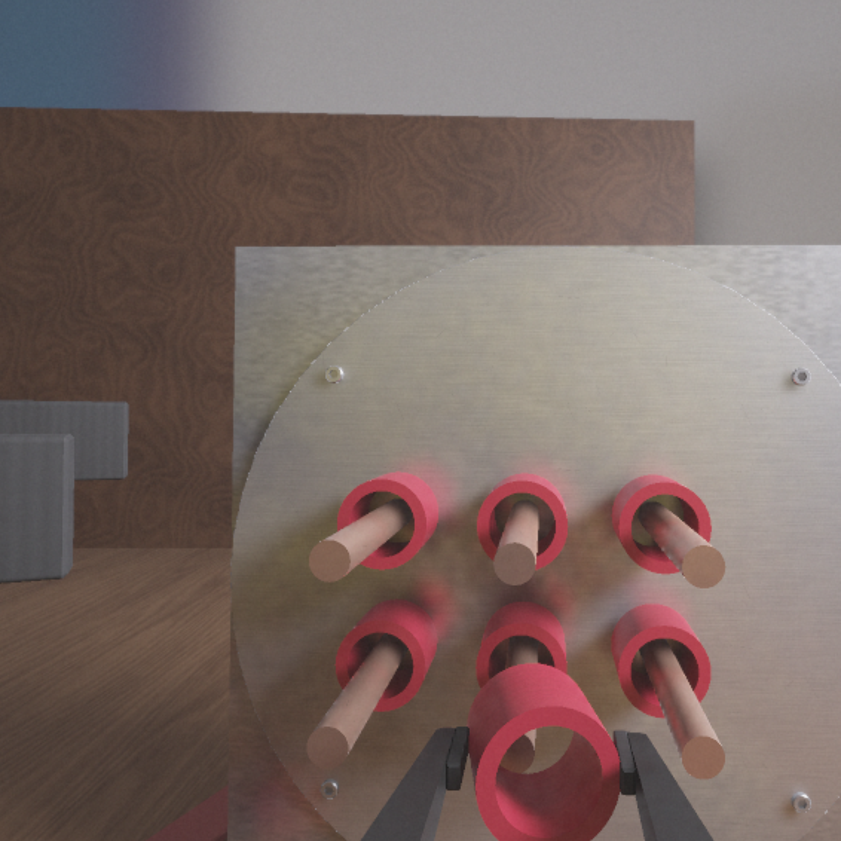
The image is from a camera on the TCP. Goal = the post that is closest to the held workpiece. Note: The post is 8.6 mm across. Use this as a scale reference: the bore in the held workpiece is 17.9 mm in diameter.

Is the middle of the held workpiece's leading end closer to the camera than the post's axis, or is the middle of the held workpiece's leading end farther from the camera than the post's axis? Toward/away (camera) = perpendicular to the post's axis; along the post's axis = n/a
closer
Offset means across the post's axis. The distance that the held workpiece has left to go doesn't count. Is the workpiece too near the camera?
Yes
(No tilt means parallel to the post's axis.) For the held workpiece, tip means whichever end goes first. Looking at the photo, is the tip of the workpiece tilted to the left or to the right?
To the left.
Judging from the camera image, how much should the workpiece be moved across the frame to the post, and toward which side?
2.7 mm toward the left
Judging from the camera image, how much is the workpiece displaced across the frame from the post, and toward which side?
2.7 mm toward the right
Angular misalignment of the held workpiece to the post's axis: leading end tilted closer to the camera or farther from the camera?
farther
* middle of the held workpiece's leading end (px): (528, 726)
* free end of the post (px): (513, 752)
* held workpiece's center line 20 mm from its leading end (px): (548, 777)
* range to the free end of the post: 15.9 cm
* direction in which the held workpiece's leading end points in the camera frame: [-0.14, 0.04, 0.99]
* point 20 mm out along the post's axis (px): (508, 809)
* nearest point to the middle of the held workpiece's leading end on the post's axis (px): (512, 765)
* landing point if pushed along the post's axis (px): (529, 714)
